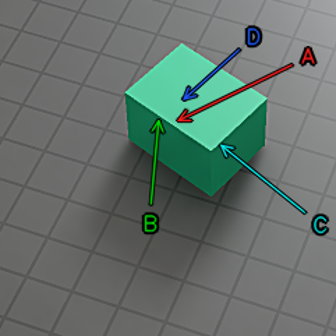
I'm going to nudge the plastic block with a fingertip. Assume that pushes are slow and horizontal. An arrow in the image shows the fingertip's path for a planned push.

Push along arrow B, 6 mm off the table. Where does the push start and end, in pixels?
From (151, 204) to (158, 120)

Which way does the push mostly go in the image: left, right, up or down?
up

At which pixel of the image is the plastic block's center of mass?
(196, 119)

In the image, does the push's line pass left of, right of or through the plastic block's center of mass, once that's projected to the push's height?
Left of it

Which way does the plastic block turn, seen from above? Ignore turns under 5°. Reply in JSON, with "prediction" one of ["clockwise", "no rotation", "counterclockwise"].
{"prediction": "clockwise"}
